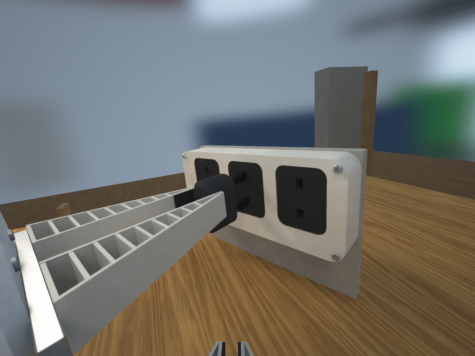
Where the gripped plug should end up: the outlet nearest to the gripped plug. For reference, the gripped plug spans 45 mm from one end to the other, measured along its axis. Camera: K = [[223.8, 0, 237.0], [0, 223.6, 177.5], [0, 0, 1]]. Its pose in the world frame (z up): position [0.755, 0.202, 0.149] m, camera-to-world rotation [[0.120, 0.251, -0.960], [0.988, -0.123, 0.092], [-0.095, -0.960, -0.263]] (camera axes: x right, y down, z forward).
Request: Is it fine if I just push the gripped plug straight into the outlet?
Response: Yes. It's lined up and straight, so push it straight in.
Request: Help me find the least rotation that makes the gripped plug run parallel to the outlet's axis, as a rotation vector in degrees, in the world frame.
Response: [0, 0, 0]
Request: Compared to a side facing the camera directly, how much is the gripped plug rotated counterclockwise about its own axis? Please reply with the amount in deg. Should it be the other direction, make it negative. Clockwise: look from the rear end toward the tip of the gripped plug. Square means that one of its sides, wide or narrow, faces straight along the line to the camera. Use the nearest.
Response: -26
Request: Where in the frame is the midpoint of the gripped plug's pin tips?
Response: (245, 189)
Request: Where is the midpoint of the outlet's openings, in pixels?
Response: (245, 189)
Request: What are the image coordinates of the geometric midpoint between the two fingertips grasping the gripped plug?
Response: (210, 200)
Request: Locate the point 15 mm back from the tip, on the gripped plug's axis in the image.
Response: (232, 195)
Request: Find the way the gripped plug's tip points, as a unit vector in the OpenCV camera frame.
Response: [0.68, -0.26, 0.69]
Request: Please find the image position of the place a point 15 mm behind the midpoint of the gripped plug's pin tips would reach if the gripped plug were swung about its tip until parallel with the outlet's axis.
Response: (232, 195)
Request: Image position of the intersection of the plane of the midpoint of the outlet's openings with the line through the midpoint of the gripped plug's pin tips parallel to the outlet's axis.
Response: (245, 189)
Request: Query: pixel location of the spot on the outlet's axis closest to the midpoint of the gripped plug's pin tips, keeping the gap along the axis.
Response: (244, 189)
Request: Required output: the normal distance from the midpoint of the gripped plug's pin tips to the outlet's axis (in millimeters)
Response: 0.2
